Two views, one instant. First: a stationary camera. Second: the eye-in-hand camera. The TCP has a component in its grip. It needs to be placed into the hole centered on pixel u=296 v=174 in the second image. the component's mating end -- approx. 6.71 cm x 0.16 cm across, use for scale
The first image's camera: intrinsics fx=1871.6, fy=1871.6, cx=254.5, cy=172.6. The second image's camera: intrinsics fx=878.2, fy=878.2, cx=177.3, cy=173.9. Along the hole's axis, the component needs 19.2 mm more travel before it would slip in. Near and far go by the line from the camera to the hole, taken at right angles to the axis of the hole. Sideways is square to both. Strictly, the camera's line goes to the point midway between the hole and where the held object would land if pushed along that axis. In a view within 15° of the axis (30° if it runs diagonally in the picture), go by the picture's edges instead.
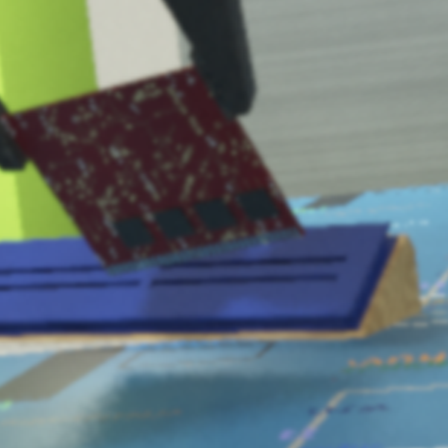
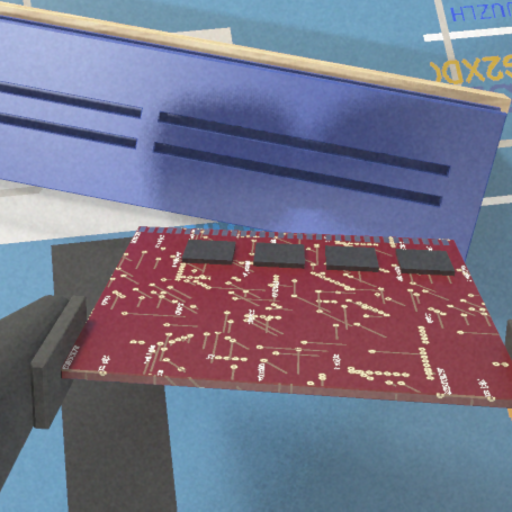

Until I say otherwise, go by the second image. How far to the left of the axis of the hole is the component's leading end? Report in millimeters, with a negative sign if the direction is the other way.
2.1
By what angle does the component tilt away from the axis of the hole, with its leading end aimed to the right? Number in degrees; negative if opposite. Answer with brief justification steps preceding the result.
Leading end at (292, 235)
50 mm back along its center line: (288, 339)
If it were straight, that would be at (300, 341)
The difference has a component of 11.6 px to the left
At about 6.24 px/mm, that's 11.6 / 6.24 = 1.9 mm
Its rear end leans asin(1.9 / 50) = 2° that way, so its leading end points to the right
=> 2
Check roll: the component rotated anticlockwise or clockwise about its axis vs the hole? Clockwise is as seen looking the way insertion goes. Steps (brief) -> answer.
Across its leading end, its midline runs from (144, 229) to (447, 242)
Matched to the hole, that would run from (146, 205) to (442, 266)
So it's rolled about 10° anticlockwise
=> anticlockwise
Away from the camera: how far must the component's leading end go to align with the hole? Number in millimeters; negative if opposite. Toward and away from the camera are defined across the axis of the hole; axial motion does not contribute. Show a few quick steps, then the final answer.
The second image: leading end at (292, 235), hole at (296, 174)
The first image: leading end at (205, 255), hole at (241, 279)
Let g be the gap along the axis, d the offset away from the second image's camera, and s the offset to the right in the second image
s ≈ -2.1 mm
In the second image it looks 13.1 mm out along the axis: 0.28 g + 0.96 d + 0.02 s = 13.1
In the first image it looks 11.6 mm out along the axis: 0.8 g - 0.54 d - 0.26 s = 11.6
Solving: g = 19.3 mm, d = 8.1 mm
=> -8.1
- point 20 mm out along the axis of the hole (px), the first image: (214, 233)
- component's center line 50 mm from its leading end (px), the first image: (126, 132)
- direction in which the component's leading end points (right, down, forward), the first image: [0.44, 0.72, 0.54]
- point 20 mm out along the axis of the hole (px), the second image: (299, 200)
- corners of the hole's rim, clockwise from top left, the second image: (157, 142), (440, 196), (437, 206), (155, 152)
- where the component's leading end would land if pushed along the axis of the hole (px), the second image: (290, 208)
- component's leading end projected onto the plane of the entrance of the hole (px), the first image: (232, 299)
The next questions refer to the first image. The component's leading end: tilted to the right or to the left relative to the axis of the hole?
right
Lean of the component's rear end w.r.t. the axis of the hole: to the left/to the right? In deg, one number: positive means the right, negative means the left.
-2
